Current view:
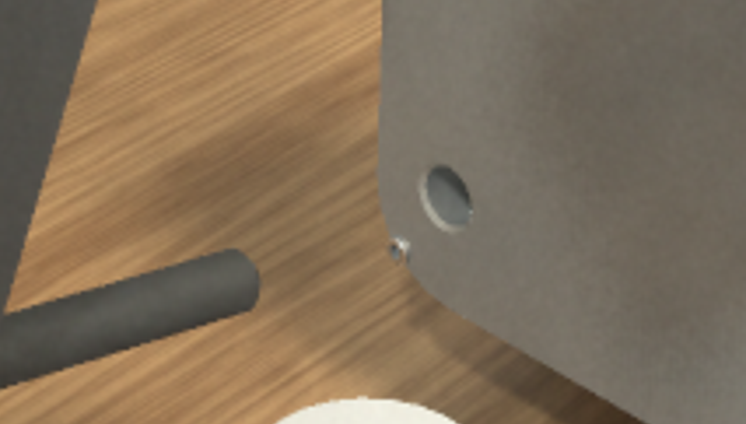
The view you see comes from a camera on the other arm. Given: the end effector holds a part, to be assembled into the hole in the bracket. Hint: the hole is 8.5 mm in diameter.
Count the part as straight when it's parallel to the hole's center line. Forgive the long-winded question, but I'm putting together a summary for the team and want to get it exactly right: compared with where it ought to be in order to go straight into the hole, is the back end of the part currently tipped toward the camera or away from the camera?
Toward

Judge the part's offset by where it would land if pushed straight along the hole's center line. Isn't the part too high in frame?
Yes

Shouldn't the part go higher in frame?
No

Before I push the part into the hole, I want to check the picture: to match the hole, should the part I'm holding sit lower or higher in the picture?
lower

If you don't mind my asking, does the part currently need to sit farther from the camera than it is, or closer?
closer

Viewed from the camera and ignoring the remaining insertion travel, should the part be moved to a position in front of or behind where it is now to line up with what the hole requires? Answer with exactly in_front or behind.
in_front

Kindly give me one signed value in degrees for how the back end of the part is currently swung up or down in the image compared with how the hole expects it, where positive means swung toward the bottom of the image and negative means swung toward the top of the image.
-7°
